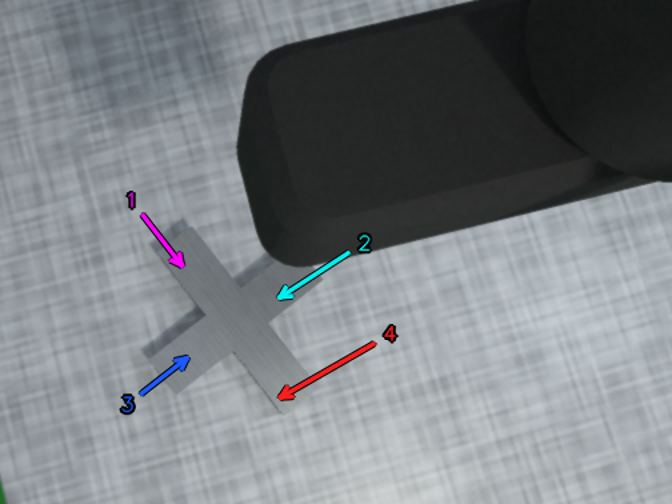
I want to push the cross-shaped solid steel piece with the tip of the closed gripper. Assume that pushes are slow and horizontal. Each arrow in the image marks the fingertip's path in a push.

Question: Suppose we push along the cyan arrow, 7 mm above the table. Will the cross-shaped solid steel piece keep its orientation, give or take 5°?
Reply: Yes
